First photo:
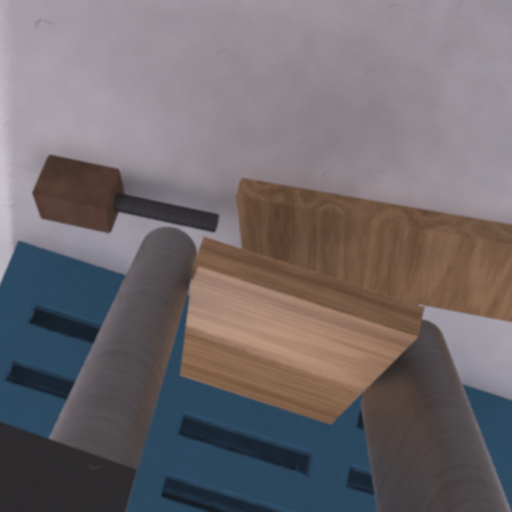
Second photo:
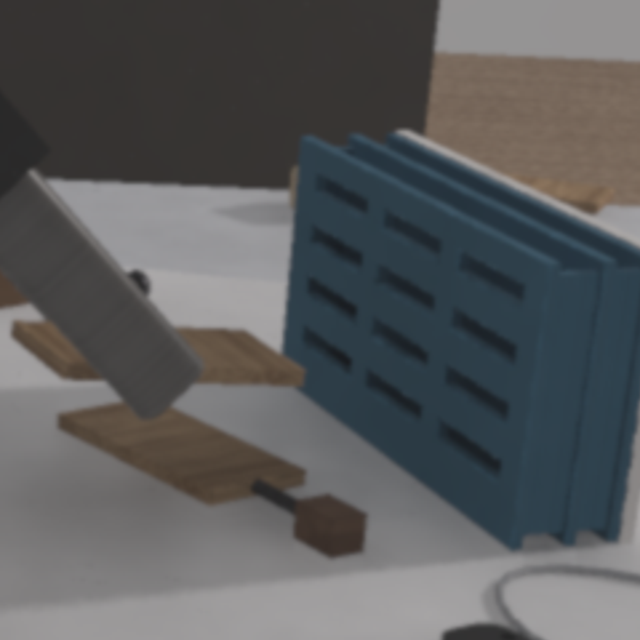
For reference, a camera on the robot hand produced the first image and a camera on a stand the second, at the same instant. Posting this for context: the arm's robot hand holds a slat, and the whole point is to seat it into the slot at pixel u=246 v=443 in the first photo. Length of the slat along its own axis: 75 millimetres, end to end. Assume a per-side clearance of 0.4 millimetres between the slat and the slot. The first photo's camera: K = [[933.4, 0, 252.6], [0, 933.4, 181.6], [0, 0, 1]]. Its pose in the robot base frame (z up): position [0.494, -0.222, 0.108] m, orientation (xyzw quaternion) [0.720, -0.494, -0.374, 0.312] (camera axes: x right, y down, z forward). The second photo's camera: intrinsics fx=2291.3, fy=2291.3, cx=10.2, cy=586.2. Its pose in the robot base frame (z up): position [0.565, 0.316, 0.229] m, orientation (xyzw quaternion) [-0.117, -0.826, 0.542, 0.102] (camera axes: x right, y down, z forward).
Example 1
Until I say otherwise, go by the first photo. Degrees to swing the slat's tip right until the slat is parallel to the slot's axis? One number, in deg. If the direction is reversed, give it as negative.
-8

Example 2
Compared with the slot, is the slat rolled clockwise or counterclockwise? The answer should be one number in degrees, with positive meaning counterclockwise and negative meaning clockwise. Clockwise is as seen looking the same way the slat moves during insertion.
-2

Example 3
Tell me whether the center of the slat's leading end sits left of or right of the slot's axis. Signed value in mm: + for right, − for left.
-7.4

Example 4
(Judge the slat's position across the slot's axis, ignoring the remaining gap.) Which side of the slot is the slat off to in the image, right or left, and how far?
Left, 7.4 mm

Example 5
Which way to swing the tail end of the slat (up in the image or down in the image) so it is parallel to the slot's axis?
up

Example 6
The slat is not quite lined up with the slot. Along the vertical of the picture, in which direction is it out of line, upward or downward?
Upward
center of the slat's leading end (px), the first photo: (258, 389)
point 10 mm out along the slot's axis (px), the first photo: (255, 434)
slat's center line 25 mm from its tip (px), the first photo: (271, 363)
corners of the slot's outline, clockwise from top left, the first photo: (184, 413), (313, 453), (308, 474), (178, 433)
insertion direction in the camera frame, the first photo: [-0.23, 0.48, 0.85]
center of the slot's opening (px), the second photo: (398, 344)
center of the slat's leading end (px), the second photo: (273, 357)
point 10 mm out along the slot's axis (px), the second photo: (367, 345)
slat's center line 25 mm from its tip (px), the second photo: (196, 354)
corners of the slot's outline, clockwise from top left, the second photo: (371, 317), (427, 352), (425, 371), (370, 335)
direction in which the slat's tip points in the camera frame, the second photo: [0.90, -0.02, 0.43]
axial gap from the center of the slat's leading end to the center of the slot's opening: 43.2 mm
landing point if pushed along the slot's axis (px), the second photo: (409, 349)
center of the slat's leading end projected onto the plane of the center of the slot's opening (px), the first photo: (219, 437)
